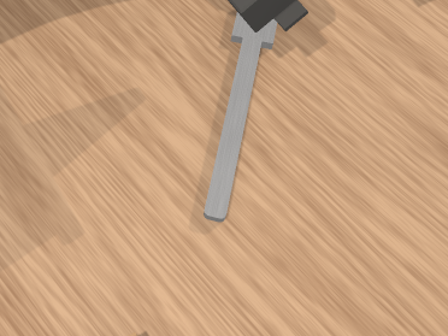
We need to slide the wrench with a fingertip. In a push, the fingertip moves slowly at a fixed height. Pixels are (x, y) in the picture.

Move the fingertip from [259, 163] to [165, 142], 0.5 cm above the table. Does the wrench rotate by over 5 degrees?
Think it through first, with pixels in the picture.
In the picture, it goes mostly left.
The center of mass is at [240, 93].
The push's line passes below the center of mass.
Pushing left, below the center of mass, turns it clockwise.
Answer: Yes.
